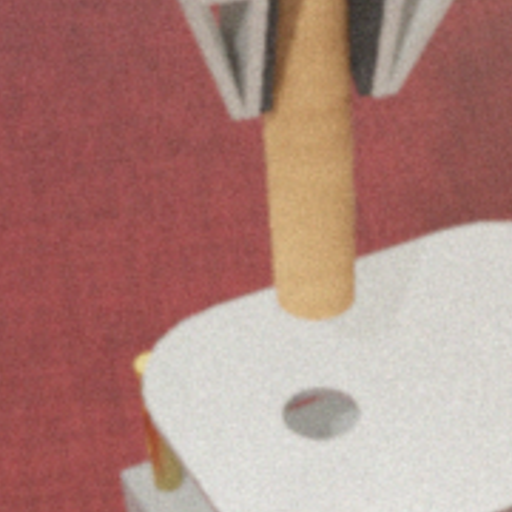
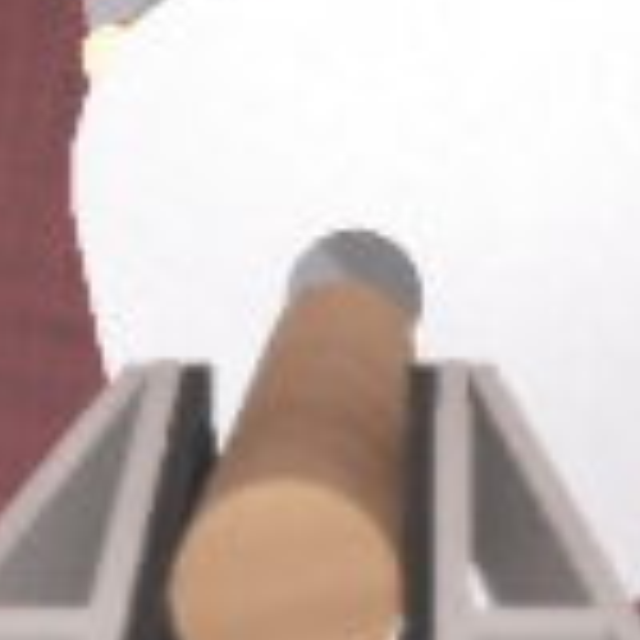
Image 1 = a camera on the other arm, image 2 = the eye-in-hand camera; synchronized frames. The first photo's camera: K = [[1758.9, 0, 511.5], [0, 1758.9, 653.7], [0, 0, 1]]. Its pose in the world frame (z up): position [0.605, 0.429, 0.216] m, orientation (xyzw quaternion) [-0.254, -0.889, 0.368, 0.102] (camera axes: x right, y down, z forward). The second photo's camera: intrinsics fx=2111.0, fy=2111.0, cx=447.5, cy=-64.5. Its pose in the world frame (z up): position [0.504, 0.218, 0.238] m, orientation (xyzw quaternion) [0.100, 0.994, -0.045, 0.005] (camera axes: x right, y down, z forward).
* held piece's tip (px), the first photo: (315, 295)
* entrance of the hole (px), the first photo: (321, 413)
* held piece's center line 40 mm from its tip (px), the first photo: (304, 39)
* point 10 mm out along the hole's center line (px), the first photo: (318, 362)
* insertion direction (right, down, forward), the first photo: [-0.05, 0.64, 0.77]
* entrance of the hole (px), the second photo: (354, 297)
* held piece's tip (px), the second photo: (341, 354)
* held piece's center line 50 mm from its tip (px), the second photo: (295, 554)
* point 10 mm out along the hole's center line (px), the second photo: (349, 319)
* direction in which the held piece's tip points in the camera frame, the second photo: [0.00, -0.01, 1.00]
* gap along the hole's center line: 22.7 mm
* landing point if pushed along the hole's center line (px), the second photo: (354, 300)
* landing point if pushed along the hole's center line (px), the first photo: (321, 414)

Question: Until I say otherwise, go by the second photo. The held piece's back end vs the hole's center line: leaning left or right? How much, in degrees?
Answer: 0 degrees
